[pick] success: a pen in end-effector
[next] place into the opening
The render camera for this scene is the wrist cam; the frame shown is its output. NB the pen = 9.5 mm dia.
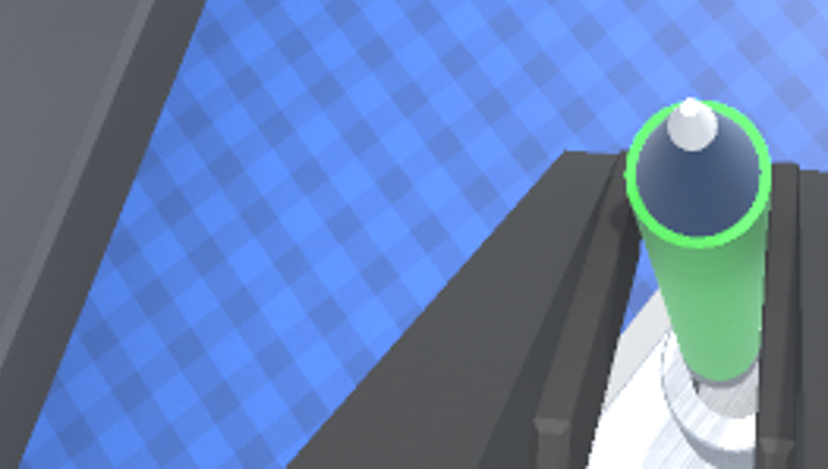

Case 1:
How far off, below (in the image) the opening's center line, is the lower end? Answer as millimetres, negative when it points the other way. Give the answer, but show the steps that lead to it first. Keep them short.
Lower end at [720, 348], opening at [736, 369]
Gap along the axis ≈ 0.2 mm
Pushed straight in, it lands at [720, 348]
Its miss has a component of 20.9 px up in the image
Scale that way ≈ 8.71 px/mm
Offset = 20.9 / 8.71 = 2.4 mm
So: -2.4
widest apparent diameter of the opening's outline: 98 px
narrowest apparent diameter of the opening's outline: 91 px
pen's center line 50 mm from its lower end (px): [713, 294]
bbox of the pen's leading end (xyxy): [690, 315, 751, 380]
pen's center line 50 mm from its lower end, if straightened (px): [713, 294]
